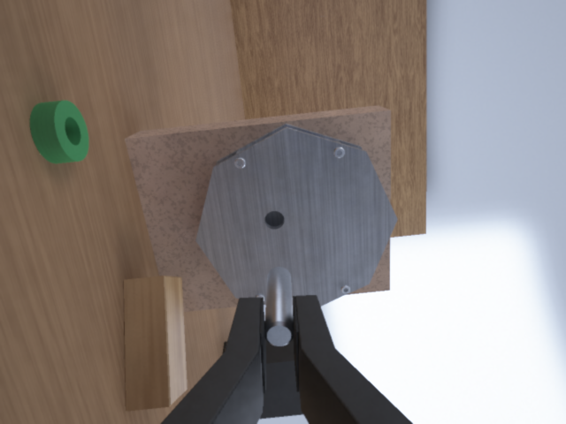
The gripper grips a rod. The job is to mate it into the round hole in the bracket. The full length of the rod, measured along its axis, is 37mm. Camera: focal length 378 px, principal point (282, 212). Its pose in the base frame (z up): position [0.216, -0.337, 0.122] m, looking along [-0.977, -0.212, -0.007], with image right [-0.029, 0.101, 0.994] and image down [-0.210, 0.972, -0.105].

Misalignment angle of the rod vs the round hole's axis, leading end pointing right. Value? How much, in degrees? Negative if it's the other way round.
1
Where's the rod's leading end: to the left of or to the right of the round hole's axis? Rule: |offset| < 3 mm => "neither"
neither
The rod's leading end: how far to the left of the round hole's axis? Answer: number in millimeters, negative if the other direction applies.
-1
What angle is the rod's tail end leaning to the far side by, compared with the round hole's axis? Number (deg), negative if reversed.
-2
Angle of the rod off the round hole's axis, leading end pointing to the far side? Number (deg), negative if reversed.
2
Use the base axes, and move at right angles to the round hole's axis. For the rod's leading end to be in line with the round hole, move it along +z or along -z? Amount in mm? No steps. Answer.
-z, 1 mm
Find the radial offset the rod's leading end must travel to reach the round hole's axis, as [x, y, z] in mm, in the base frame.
[0.2, -0.3, -1.1]
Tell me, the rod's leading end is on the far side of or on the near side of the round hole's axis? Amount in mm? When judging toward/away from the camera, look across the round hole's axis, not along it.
0 mm
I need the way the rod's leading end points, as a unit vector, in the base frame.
[-0.85, -0.53, 0.02]
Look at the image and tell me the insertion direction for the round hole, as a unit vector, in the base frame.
[-0.83, -0.55, 0.00]
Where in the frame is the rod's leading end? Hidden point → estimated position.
(279, 276)
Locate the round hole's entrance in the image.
(274, 220)
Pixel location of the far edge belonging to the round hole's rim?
(274, 229)
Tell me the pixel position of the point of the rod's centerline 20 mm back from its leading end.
(279, 304)
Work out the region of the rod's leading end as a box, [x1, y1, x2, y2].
[269, 267, 288, 284]
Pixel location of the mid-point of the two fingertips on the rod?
(279, 325)
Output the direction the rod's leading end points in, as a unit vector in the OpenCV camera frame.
[-0.01, -0.33, 0.94]
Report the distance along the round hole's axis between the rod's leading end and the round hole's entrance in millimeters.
57 mm
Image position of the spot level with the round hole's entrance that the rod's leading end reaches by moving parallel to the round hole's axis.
(276, 220)
